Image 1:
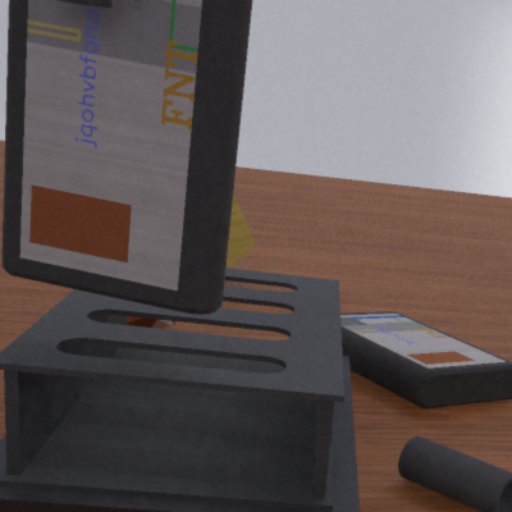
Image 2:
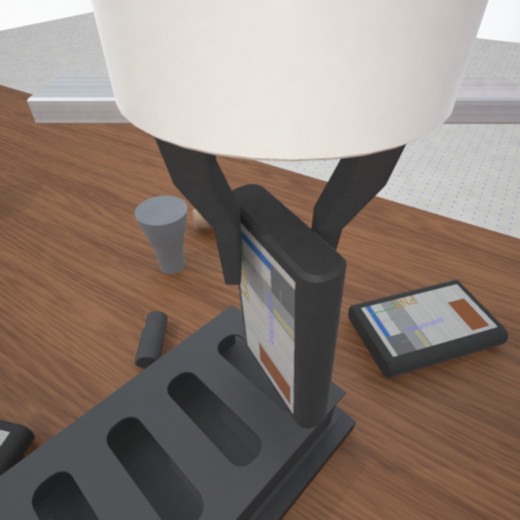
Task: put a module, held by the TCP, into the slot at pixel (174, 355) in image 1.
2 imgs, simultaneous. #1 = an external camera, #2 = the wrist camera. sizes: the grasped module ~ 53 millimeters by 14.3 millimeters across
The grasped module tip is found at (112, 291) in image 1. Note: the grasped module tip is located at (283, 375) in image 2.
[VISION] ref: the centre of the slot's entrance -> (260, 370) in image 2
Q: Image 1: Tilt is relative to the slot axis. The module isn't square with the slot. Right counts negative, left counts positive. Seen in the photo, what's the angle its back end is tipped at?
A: -3°

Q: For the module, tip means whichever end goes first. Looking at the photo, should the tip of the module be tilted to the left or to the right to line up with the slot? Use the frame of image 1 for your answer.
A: To the right.

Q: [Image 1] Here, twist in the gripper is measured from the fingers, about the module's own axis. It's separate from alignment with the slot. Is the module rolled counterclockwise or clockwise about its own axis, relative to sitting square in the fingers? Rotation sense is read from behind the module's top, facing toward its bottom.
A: Counterclockwise

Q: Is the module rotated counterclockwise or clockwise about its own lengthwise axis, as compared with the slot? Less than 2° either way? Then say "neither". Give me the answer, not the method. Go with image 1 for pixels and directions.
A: Clockwise

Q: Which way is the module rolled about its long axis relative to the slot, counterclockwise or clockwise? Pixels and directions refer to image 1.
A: Clockwise

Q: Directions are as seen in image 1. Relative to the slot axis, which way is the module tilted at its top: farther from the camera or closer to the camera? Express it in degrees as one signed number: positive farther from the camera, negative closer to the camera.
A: +1

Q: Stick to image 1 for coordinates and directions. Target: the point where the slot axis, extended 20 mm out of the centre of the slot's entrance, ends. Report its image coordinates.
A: (177, 274)

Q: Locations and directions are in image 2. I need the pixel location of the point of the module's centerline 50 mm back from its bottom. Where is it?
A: (281, 299)

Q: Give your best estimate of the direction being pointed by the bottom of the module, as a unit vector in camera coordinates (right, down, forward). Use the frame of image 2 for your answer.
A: [0.05, 0.75, 0.66]

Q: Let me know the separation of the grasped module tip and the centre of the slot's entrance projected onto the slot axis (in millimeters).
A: 13.9 mm

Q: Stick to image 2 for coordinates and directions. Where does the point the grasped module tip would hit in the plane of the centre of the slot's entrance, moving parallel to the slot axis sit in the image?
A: (281, 391)

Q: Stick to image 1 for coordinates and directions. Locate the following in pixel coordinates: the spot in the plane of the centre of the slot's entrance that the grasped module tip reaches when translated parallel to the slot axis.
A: (111, 347)

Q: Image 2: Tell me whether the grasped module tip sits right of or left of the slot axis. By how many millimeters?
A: Right, 10.6 mm

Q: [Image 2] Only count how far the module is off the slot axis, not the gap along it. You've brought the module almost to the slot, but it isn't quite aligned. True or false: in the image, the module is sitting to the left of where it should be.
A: False

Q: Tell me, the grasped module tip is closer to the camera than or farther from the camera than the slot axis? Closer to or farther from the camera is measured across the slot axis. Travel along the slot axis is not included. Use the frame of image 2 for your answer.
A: Closer

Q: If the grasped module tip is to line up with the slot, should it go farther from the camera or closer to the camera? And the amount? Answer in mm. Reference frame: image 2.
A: Farther, 10.8 mm
